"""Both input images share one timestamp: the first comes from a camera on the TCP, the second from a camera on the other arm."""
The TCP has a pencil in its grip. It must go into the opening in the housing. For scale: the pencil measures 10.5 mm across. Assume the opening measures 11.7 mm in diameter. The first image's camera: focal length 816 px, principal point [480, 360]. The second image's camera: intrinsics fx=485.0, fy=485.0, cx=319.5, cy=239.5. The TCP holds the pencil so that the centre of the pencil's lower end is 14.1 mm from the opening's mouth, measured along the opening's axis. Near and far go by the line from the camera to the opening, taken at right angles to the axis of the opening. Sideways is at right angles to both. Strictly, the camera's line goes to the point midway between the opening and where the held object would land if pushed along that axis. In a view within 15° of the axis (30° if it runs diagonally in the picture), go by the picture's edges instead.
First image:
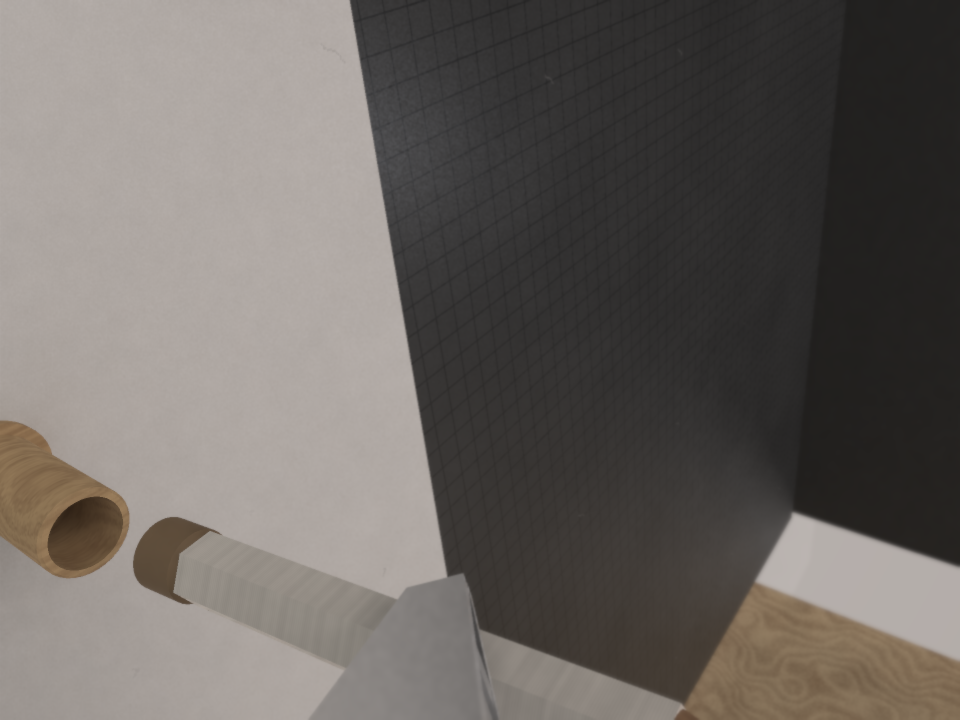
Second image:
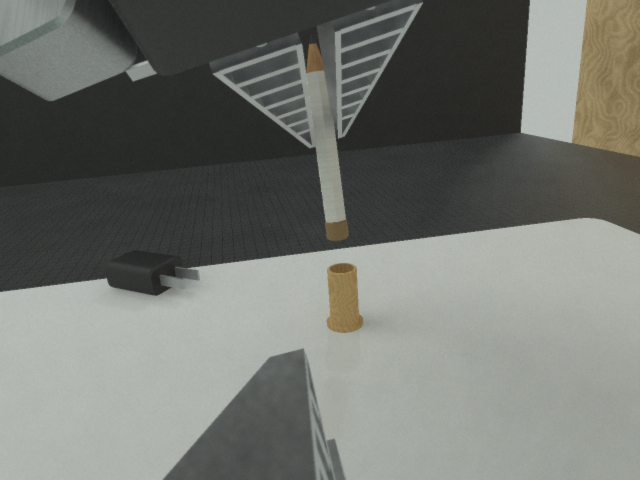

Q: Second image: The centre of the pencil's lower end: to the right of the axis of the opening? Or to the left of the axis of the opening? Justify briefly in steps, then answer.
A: Leading end at [338, 238], opening at [341, 268]
Gap along the axis ≈ 14.1 mm
Pushed straight in, it lands at [339, 265]
Its miss has a component of 1.9 px to the left
Scale that way ≈ 2.06 px/mm
Offset = 1.9 / 2.06 = 0.9 mm
Final answer: left
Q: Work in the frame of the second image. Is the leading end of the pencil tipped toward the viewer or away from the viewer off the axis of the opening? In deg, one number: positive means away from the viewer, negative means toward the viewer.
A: -5
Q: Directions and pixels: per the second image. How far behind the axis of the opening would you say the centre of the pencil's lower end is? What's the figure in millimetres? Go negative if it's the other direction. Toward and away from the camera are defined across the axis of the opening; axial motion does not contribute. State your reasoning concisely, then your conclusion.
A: The second image: leading end at [338, 238], opening at [341, 268]
The first image: leading end at [160, 551], opening at [86, 533]
Let g be the gap along the axis, d the offset away from the second image's camera, and s the offset to the right in the second image
s ≈ -0.9 mm
In the second image it looks 14.4 mm out along the axis: 0.92 g + 0.4 d = 14.4
In the first image it looks -3.5 mm across the axis (down is positive): -0.83 d + 0.56 s = -3.5
Solving: g = 14.1 mm, d = 3.6 mm
Final answer: 3.6
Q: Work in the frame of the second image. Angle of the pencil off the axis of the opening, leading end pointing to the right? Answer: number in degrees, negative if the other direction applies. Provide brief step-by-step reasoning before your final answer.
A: Leading end at [338, 238]
50 mm back along its center line: [324, 132]
If it were straight, that would be at [331, 132]
The difference has a component of 7.5 px to the left
At about 2.23 px/mm, that's 7.5 / 2.23 = 3.4 mm
Its rear end leans asin(3.4 / 50) = 4° that way, so its leading end points to the right
Final answer: 4
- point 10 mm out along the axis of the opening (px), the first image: [123, 557]
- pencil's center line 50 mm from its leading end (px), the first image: [447, 666]
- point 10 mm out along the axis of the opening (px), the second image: [340, 248]
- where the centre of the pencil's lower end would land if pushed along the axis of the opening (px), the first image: [108, 518]
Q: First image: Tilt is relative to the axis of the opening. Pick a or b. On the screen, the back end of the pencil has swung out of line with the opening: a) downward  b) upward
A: b
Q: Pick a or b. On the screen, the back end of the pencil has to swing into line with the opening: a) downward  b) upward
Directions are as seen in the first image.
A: a
